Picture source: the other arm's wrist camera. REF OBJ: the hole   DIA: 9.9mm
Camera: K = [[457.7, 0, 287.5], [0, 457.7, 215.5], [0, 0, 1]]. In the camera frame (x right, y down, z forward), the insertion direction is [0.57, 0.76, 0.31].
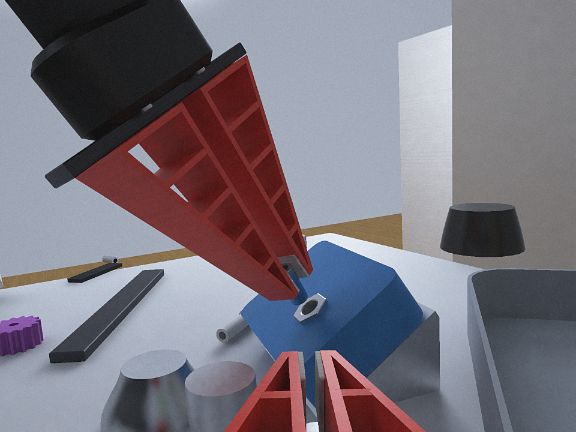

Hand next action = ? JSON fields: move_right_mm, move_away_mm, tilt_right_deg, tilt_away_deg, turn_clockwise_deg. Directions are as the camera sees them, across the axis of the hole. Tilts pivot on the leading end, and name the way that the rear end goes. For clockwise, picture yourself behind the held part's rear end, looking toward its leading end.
{"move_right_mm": 1.1, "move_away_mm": 0.8, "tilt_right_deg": -8, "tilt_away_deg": 10, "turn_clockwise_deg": 0}
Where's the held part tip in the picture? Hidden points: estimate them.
(299, 298)
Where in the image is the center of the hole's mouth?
(309, 307)
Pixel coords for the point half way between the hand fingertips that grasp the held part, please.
(291, 285)
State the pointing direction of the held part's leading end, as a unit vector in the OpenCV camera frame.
[0.40, 0.79, 0.46]
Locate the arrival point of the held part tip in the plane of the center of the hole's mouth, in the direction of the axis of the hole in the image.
(307, 309)
